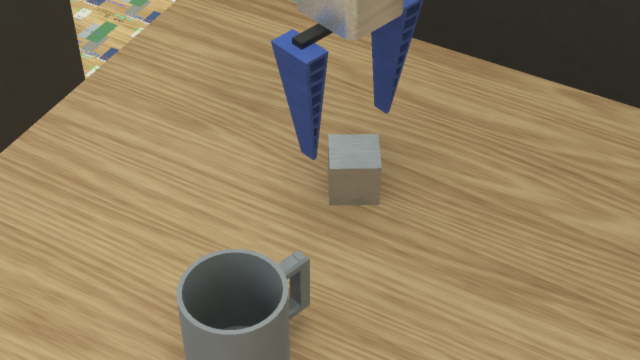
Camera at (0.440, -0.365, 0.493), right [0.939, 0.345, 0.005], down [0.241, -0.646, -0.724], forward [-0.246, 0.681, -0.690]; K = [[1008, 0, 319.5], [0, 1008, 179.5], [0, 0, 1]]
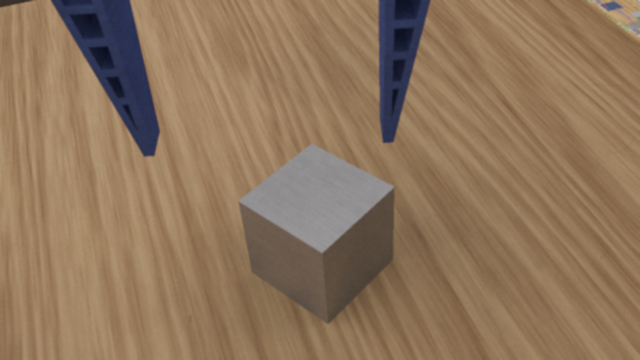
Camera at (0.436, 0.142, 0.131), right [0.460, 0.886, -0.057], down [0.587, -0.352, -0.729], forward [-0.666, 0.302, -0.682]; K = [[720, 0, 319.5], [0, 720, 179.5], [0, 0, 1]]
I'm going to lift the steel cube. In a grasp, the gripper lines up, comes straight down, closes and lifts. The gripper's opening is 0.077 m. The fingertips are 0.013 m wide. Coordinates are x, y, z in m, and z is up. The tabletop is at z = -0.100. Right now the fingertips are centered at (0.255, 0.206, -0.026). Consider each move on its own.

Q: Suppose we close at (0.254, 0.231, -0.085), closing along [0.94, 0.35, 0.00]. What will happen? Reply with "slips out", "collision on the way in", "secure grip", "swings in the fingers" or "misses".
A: secure grip

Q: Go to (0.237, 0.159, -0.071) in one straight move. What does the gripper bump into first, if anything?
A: The steel cube

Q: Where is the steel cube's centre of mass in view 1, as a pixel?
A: (353, 169)

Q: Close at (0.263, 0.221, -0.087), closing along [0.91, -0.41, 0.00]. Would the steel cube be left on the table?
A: No.

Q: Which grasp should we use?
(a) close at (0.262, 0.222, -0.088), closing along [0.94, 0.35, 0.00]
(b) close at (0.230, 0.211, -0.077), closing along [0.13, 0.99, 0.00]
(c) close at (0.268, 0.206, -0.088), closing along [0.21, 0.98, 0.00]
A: (a)

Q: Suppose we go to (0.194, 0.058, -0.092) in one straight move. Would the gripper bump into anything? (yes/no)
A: no
